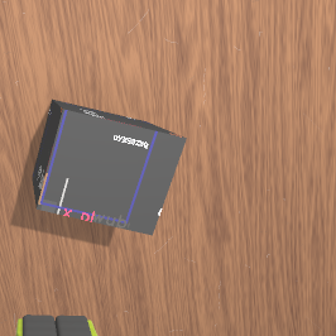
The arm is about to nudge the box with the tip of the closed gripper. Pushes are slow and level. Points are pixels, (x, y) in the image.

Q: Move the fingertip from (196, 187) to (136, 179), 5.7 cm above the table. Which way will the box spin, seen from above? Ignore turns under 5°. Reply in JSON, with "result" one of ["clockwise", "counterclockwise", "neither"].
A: {"result": "neither"}
